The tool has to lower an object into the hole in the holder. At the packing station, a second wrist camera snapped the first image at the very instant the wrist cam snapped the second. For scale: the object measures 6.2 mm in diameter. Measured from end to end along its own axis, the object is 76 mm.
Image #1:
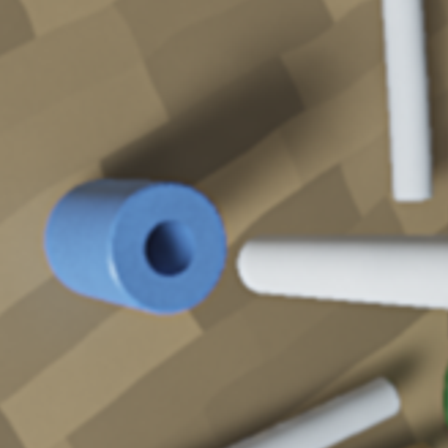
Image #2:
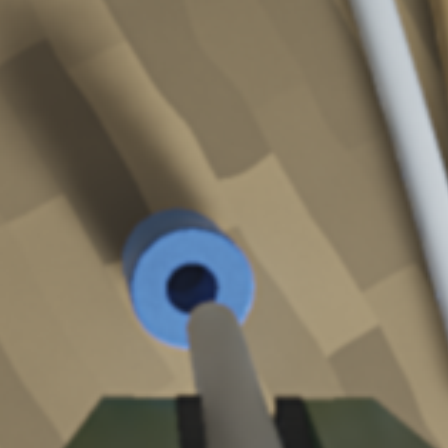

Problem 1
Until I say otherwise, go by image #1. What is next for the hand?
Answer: Swing the object's tail end 3 degrees toward the bottom of the picture and 3 degrees to the far side, pivoting on its tip. Then push it straight in.
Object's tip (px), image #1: x=265, y=263
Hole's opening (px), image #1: x=169, y=248
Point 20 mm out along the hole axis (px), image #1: x=250, y=260
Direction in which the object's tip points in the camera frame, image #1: [-0.42, 0.00, 0.91]
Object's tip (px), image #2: x=212, y=328
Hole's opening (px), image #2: x=192, y=288
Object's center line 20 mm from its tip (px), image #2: x=224, y=376
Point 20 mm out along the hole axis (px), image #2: x=208, y=317
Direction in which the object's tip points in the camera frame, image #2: [-0.01, -0.13, 0.99]
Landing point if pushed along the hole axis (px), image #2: x=192, y=291
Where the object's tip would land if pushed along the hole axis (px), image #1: x=166, y=248

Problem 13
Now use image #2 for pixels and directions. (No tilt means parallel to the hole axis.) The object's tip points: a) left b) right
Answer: b

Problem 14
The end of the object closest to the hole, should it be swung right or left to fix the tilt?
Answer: It should be swung left.
